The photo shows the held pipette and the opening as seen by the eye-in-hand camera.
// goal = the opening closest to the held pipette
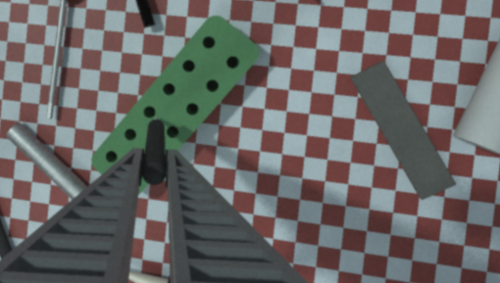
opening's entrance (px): (149, 112)
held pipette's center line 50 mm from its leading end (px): (155, 139)
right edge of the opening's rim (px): (155, 112)
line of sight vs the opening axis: 10 degrees
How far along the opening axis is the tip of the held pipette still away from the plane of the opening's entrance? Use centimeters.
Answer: Can't tell exactly from nearly end-on: about 0.00 to 1.00 cm. A side view would help.
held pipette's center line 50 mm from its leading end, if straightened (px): (144, 129)
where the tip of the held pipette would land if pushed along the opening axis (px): (157, 117)
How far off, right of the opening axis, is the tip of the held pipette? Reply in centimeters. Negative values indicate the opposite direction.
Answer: 0.45
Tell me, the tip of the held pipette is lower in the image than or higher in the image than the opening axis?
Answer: lower
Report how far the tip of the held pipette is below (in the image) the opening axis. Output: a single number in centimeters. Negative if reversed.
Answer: 0.28
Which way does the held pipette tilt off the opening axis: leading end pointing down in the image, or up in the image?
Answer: up
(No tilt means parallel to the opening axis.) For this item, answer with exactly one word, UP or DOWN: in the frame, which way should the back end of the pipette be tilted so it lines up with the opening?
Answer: UP
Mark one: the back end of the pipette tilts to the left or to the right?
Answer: right
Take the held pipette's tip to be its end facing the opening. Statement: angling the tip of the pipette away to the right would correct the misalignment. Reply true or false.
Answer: true
